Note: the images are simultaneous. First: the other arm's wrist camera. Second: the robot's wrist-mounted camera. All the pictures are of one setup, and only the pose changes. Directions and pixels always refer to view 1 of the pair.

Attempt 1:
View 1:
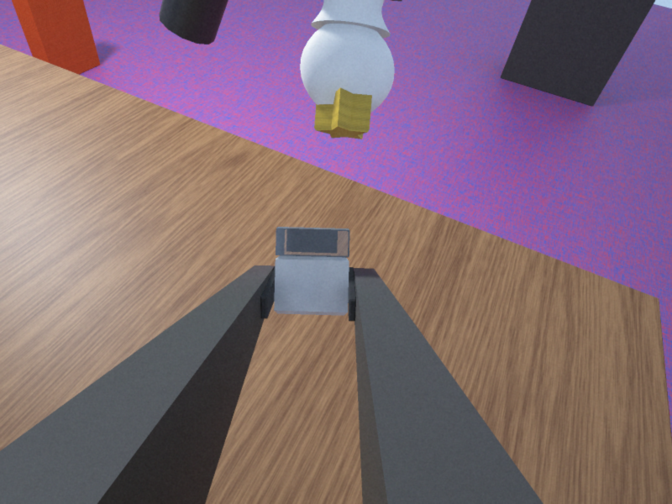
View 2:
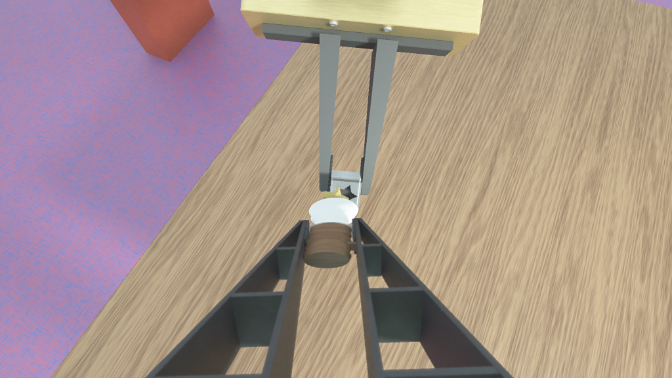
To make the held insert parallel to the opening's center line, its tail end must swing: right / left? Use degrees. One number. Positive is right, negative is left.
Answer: -3
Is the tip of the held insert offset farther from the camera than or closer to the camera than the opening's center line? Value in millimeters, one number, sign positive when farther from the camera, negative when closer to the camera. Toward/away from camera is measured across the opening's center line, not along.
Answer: -9

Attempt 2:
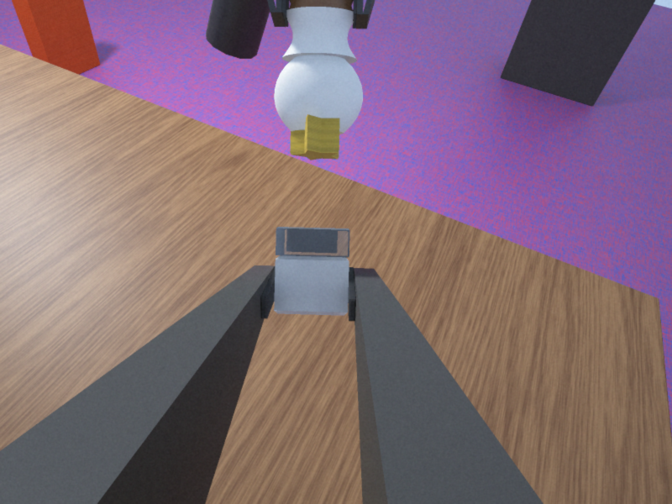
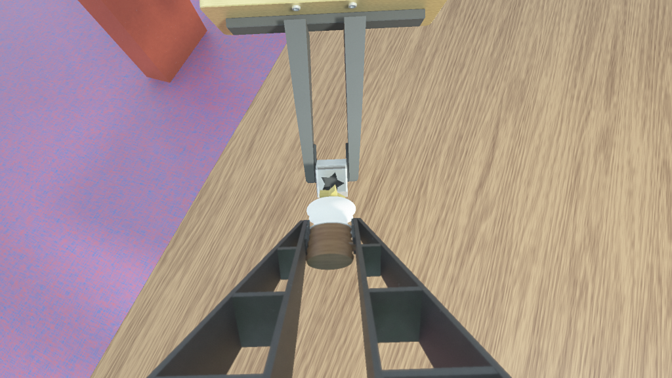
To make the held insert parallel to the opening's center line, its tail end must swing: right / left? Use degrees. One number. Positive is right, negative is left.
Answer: 0
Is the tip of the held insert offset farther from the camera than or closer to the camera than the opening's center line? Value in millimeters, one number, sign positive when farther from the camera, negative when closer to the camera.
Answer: 0
